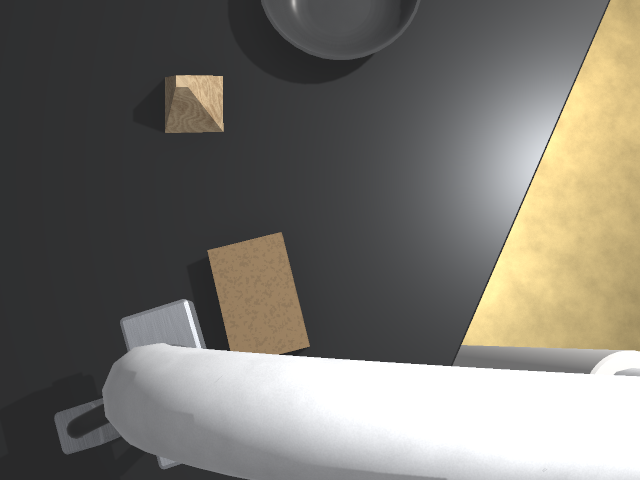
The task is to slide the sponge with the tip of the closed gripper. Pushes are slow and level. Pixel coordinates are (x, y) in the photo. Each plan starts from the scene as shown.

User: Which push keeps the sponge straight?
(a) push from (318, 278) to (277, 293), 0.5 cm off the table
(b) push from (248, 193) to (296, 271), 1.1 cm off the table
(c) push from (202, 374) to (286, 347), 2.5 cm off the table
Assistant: (a)
